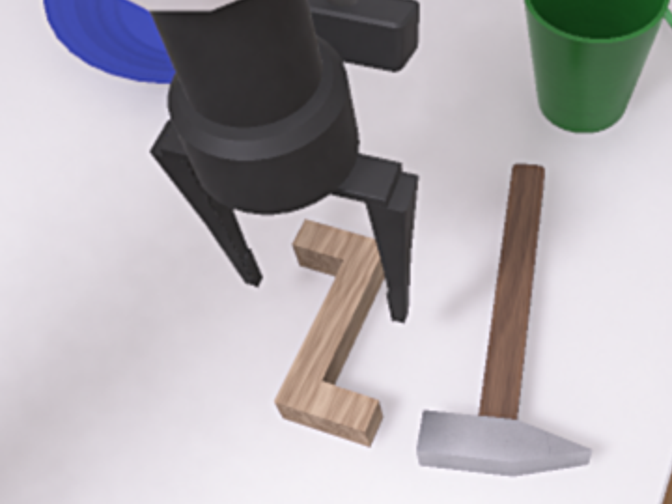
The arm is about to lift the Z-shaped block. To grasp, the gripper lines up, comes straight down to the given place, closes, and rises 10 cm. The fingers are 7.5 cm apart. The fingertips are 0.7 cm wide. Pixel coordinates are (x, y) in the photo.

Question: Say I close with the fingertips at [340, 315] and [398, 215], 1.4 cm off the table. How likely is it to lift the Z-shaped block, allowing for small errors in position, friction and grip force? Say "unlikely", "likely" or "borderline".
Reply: unlikely
